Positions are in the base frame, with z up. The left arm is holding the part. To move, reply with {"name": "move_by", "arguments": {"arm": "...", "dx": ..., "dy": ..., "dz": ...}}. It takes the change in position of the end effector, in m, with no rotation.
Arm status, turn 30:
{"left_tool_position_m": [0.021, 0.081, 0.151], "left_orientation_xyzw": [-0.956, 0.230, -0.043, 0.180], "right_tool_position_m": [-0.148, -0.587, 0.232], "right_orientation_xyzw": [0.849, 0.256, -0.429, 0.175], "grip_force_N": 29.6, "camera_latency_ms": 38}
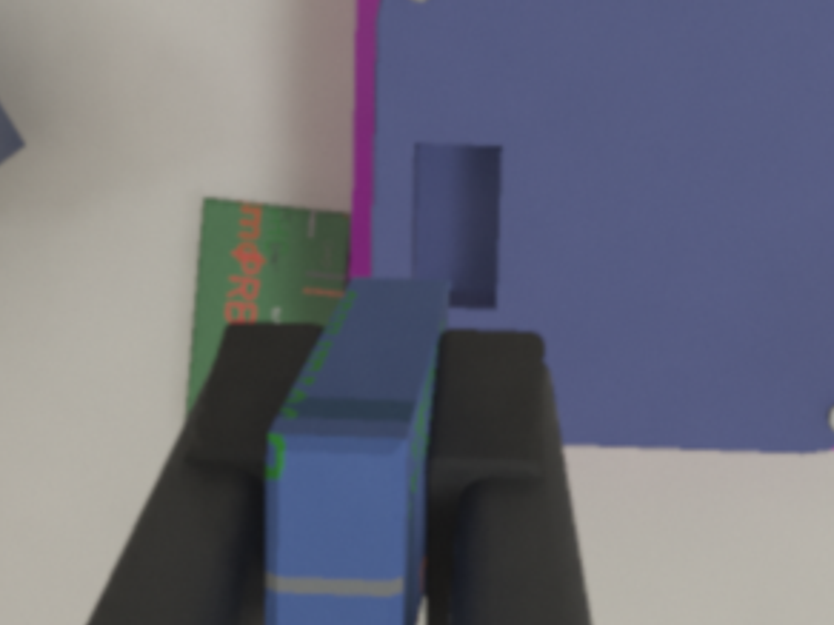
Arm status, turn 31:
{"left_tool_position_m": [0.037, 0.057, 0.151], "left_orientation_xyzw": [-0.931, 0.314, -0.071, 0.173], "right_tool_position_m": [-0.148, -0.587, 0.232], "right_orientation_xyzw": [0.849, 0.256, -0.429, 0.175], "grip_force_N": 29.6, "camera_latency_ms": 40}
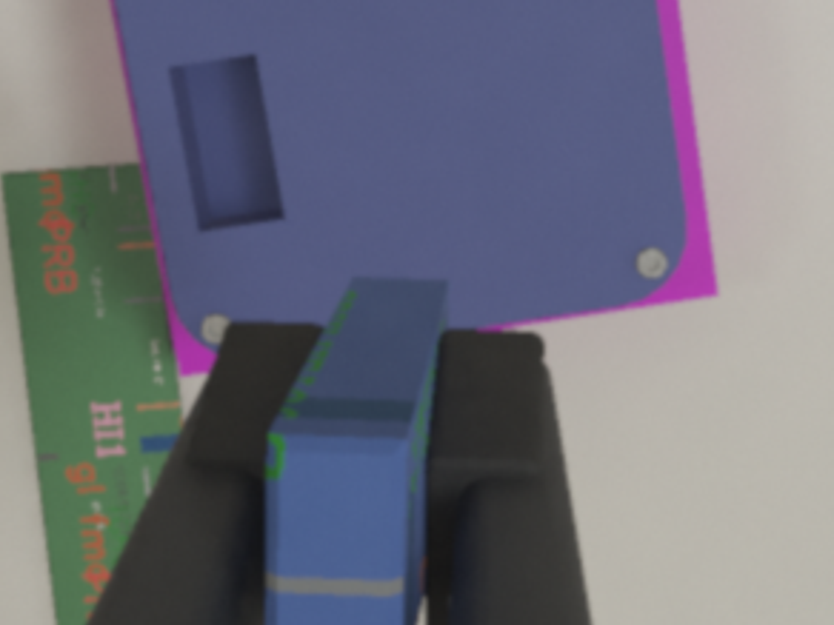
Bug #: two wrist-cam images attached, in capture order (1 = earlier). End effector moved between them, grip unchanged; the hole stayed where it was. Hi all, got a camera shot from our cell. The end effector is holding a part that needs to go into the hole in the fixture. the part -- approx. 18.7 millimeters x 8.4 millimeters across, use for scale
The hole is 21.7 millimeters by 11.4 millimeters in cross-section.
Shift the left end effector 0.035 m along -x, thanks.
{"name": "move_by", "arguments": {"arm": "left", "dx": -0.035, "dy": 0.000, "dz": 0.000}}

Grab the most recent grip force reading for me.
29.6 N
